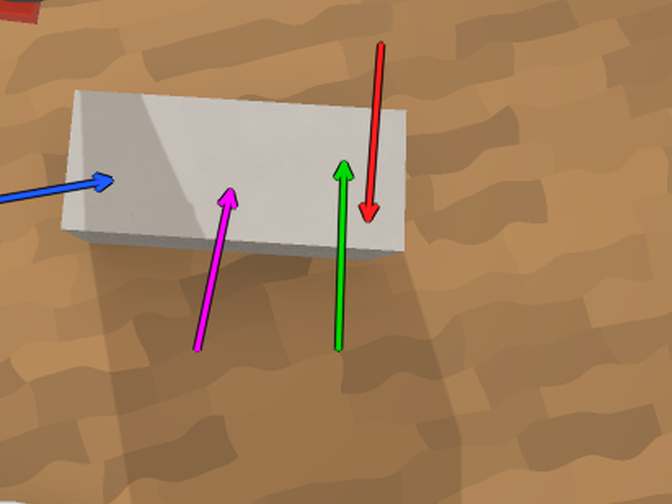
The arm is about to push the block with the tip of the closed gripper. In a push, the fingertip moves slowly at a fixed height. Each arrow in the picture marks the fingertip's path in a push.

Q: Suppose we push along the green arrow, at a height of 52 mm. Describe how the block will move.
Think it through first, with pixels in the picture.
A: The push goes from [338, 348] to [344, 164].
In the picture, it goes mostly up.
The center of mass is at [233, 182]. Projected to the push's height, it's at [235, 171].
The push's line passes right of the center of mass.
Pushing up, right of the center of mass, turns it counterclockwise.
Answer: It slides, and turns counterclockwise by about 25° (seen from above).
